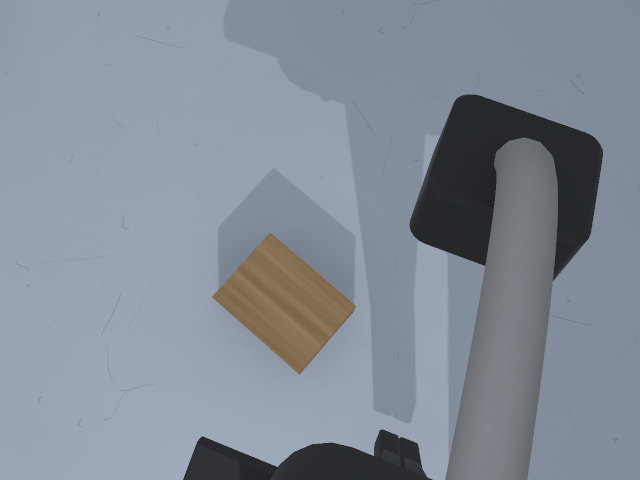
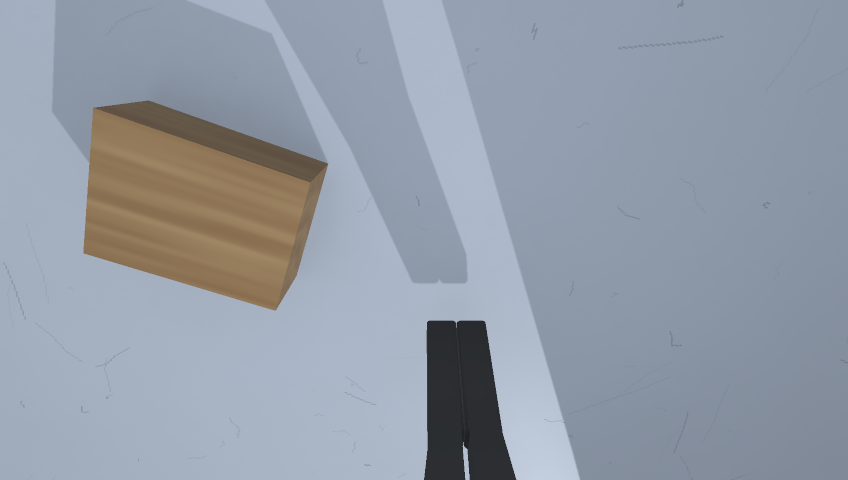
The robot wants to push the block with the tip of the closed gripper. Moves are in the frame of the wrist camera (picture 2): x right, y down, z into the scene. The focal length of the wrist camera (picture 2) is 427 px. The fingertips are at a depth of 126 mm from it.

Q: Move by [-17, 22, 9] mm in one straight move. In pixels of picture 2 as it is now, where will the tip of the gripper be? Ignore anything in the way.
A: [400, 393]

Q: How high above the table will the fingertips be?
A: 10 mm

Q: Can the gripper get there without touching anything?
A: Yes
